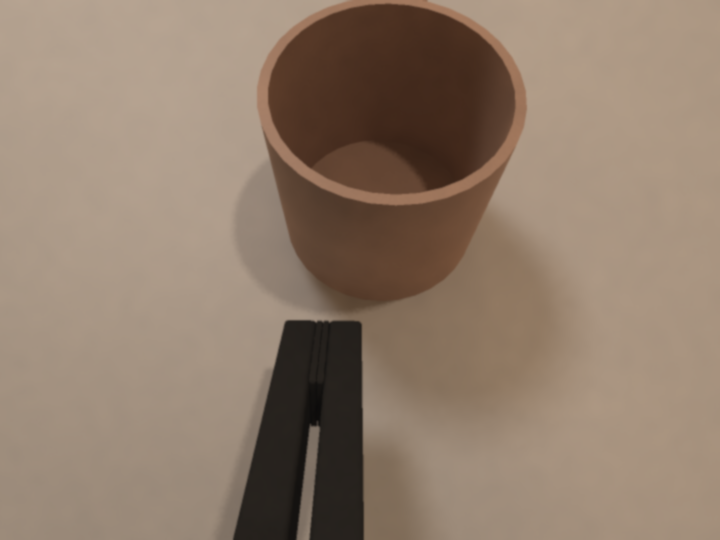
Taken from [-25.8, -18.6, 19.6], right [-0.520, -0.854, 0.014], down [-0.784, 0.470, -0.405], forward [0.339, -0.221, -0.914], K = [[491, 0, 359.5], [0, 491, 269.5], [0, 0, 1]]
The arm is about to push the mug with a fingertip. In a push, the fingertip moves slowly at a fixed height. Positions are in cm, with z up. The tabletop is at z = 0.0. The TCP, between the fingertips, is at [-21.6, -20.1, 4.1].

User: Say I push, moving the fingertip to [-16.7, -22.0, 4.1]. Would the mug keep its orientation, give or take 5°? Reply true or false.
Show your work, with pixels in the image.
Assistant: The push goes from [323, 341] to [304, 204].
In the image, it goes mostly up.
The center of mass is at [385, 162]. Projected to the push's height, it's at [387, 148].
The push's line passes left of the center of mass.
Pushing up, left of the center of mass, turns it clockwise.
Answer: false

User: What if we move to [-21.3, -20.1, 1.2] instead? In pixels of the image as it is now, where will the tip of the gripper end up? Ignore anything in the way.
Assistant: [324, 356]

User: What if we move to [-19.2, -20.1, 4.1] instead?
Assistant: [289, 283]

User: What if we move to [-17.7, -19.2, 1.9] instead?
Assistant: [258, 284]

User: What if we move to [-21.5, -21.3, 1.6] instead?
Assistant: [354, 341]
